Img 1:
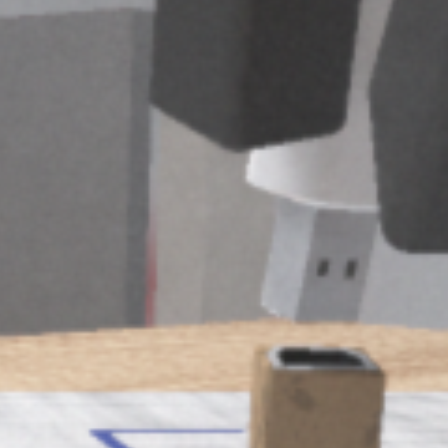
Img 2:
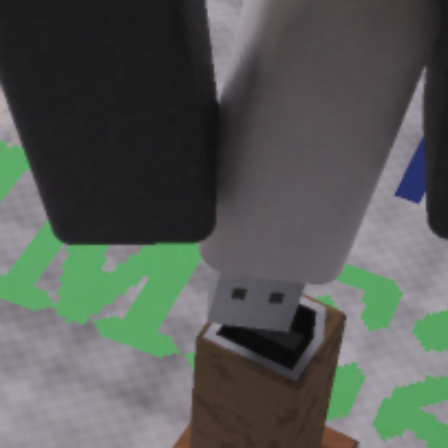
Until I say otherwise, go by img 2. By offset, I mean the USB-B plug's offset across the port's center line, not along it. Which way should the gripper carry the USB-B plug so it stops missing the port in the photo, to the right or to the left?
It should carry it to the right.
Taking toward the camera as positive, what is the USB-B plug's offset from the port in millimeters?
0.8 mm
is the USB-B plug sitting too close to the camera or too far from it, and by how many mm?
too close to the camera, 0.8 mm
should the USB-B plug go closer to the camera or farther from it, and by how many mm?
farther from the camera, 0.8 mm
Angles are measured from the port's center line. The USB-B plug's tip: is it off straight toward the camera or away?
Away, by 3°.
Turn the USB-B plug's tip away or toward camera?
toward
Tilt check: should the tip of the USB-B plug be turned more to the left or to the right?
right
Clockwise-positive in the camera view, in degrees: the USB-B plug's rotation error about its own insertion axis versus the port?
-28°
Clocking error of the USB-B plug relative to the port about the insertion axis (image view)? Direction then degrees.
CCW 28 deg
